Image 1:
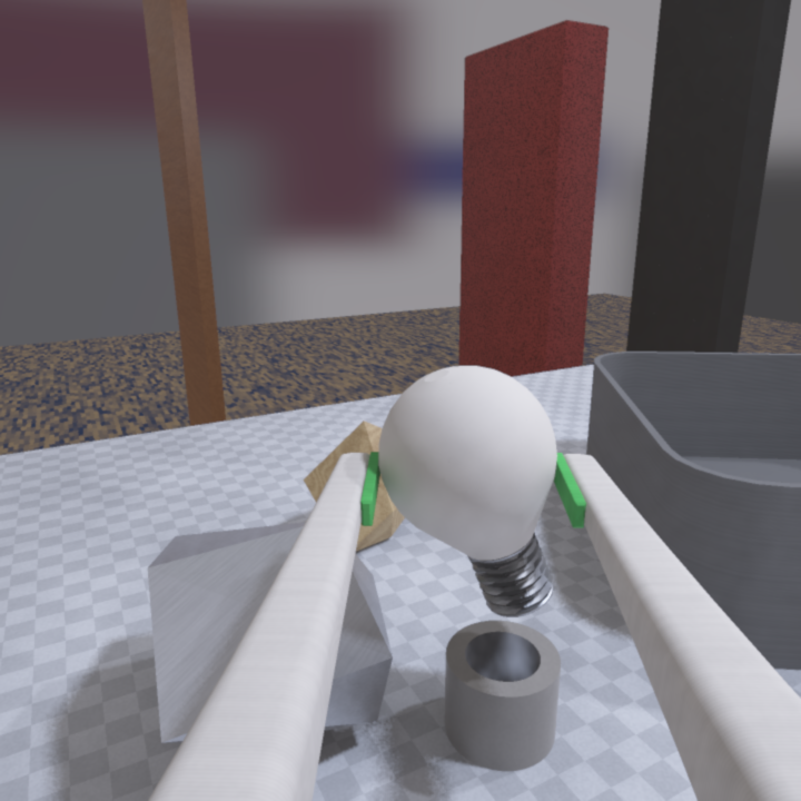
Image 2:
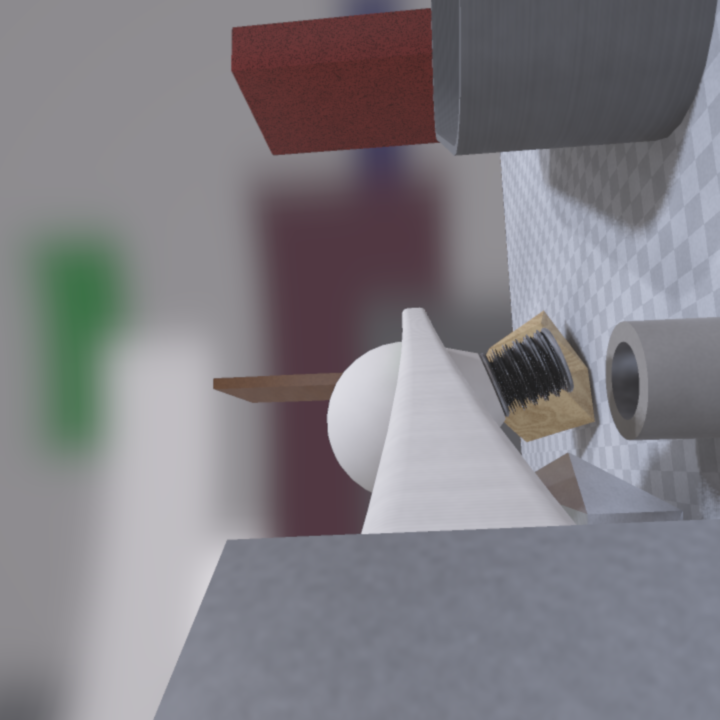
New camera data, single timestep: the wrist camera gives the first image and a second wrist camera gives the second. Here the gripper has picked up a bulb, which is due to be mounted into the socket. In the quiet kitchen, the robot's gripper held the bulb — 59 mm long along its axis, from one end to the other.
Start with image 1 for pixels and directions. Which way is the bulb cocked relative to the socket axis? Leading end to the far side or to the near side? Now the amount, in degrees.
Far side, 6°

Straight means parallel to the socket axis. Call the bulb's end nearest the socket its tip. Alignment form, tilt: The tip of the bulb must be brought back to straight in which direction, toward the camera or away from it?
The tip must be brought back 6° toward the camera.

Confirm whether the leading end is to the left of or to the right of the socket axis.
Right

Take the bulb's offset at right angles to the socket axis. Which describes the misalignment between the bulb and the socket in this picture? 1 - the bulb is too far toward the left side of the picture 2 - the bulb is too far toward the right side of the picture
2

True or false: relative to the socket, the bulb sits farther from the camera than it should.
True

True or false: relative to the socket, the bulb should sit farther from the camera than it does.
False
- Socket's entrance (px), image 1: (502, 655)
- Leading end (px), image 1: (520, 594)
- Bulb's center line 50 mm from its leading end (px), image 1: (450, 411)
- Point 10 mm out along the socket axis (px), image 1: (504, 619)
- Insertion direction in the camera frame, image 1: [0.01, 0.95, 0.30]
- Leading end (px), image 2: (559, 358)
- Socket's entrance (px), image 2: (624, 380)
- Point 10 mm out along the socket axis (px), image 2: (579, 382)
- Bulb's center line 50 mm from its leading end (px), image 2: (366, 436)
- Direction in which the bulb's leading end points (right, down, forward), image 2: [0.91, -0.39, -0.16]
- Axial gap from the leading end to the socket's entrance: 14 mm
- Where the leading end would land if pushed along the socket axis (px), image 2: (618, 356)
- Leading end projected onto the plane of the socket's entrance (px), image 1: (517, 642)
